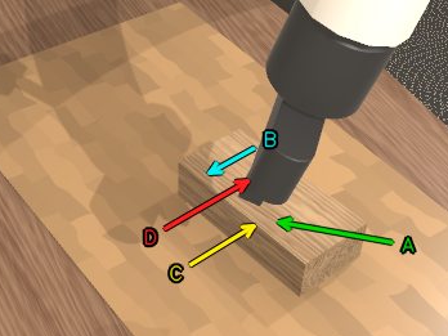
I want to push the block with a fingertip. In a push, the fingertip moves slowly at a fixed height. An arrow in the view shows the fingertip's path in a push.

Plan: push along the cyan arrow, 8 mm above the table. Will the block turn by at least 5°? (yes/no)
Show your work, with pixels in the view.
The push goes from (253, 148) to (209, 172).
In the view, it goes mostly left.
The center of mass is at (267, 208). Projected to the push's height, it's at (266, 217).
The push's line passes above the center of mass.
Pushing left, above the center of mass, turns it counterclockwise.
Answer: yes
